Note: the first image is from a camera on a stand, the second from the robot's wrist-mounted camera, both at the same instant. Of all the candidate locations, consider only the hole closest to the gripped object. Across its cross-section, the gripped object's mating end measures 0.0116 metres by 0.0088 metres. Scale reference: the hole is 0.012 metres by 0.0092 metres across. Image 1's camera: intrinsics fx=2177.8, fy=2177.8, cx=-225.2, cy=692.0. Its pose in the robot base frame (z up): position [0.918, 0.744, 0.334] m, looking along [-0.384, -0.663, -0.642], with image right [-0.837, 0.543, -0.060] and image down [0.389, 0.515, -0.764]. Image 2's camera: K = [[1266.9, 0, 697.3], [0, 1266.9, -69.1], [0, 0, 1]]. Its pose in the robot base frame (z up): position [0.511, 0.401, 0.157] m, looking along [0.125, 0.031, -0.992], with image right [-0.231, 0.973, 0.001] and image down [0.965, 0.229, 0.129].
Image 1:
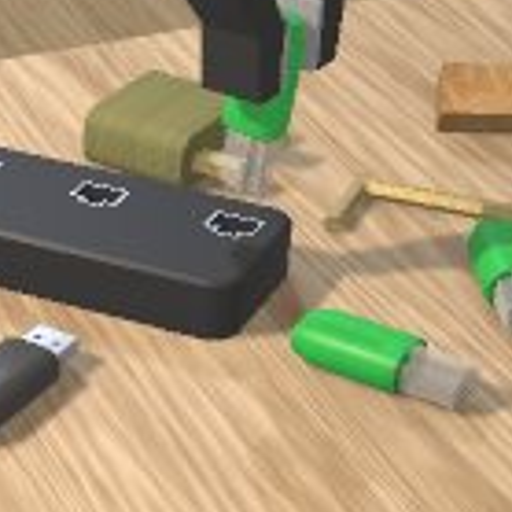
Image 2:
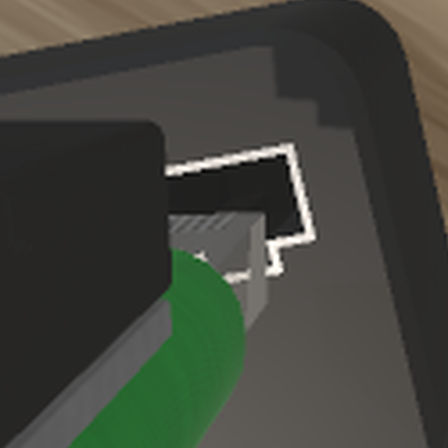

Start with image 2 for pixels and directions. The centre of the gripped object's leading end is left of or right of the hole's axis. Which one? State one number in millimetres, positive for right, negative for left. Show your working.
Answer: Tip at [185, 258], hole at [225, 206]
Gap along the axis ≈ 12.1 mm
Pushed straight in, it lands at [244, 201]
Its miss has a component of 19.4 px right
Scale that way ≈ 12.23 px/mm
Offset = 19.4 / 12.23 = 1.6 mm
Final answer: 1.6

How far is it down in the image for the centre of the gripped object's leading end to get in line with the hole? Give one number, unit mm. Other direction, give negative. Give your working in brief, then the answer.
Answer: Tip at [185, 258], hole at [225, 206]
Gap along the axis ≈ 12.1 mm
Pushed straight in, it lands at [244, 201]
Its miss has a component of 5.1 px up in the image
Scale that way ≈ 11.8 px/mm
Offset = 5.1 / 11.8 = 0.4 mm
Final answer: 0.4

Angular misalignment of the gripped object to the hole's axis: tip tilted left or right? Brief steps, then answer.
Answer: Tip at [185, 258]
10 mm back along its center line: [135, 309]
If it were straight, that would be at [123, 318]
The difference has a component of 12.5 px right
At about 15.52 px/mm, that's 12.5 / 15.52 = 0.8 mm
Its back end leans asin(0.8 / 10) = 5° that way, so its tip points left
Final answer: left

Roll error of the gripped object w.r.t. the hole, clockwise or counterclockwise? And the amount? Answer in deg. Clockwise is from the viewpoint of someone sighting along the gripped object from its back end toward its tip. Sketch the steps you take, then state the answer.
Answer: Across its tip, its midline runs from [183, 199] to [186, 318]
Matched to the hole, that would run from [171, 200] to [198, 316]
So it's rolled about 11° clockwise
Final answer: 11° clockwise

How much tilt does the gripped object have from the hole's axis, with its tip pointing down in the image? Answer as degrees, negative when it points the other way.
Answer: 4

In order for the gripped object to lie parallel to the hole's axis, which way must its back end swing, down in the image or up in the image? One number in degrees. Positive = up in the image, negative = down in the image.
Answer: -4

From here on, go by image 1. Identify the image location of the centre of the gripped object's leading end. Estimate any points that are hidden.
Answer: [244, 182]

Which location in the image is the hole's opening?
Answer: [234, 223]

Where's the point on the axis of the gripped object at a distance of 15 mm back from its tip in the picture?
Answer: [254, 127]

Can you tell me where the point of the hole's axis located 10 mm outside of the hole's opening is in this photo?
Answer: [237, 188]

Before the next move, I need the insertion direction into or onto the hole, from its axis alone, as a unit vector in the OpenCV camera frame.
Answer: [0.06, 0.76, 0.64]

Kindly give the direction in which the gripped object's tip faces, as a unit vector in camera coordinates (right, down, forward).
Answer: [-0.04, 0.76, 0.65]

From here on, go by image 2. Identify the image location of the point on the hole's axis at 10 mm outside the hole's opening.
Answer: [175, 253]

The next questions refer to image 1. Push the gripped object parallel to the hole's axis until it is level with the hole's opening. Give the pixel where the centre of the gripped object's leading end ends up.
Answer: [240, 225]
